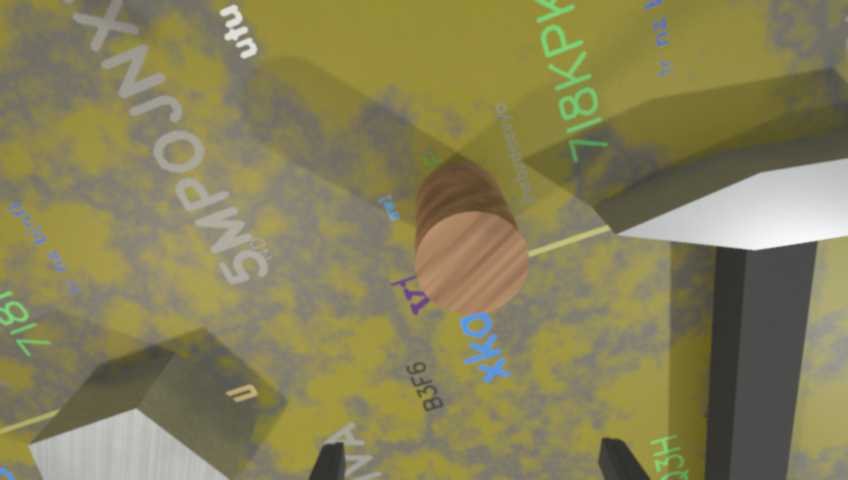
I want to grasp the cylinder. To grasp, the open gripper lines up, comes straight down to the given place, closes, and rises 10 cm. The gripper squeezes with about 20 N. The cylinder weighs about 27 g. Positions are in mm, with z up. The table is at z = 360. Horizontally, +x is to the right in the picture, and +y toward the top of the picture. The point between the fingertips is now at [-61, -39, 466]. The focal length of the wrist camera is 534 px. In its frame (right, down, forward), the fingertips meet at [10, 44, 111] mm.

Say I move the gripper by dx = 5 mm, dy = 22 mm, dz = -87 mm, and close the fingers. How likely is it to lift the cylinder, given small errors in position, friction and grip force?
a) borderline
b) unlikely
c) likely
c

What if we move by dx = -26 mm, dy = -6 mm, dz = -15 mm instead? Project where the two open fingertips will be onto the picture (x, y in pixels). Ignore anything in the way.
[243, 426] and [466, 422]

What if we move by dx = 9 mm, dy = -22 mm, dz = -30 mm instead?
[397, 432] and [588, 429]

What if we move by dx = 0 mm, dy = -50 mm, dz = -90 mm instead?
[380, 377] and [512, 374]
